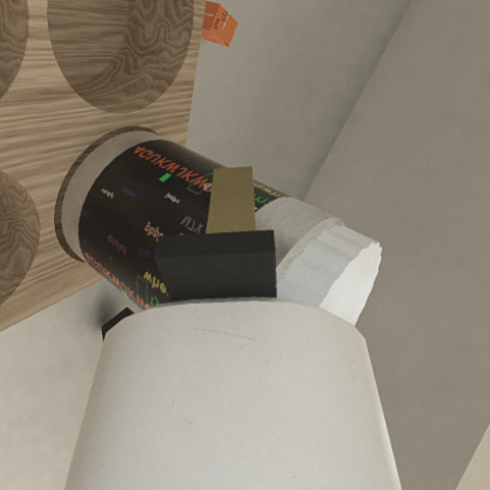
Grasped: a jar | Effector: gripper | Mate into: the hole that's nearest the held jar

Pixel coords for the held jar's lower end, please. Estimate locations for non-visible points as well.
(126,199)
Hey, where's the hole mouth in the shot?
(121,197)
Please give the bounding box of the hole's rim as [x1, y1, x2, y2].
[54, 126, 173, 263]
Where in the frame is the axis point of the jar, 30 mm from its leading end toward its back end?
(171,227)
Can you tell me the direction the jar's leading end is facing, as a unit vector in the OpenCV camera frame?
[-0.75, -0.41, 0.52]
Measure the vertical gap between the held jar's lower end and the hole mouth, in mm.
4.0 mm
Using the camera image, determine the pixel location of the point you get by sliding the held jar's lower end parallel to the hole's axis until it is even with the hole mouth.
(120,195)
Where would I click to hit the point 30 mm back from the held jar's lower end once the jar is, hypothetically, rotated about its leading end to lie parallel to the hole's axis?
(176,228)
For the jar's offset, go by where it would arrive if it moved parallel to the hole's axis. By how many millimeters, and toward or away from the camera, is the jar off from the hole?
1.4 mm toward the camera.
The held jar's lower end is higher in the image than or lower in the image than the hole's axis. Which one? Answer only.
higher
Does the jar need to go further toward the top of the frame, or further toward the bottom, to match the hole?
Further toward the bottom
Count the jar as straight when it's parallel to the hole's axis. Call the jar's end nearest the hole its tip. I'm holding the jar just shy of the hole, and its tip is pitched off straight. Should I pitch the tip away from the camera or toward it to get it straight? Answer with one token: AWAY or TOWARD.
TOWARD
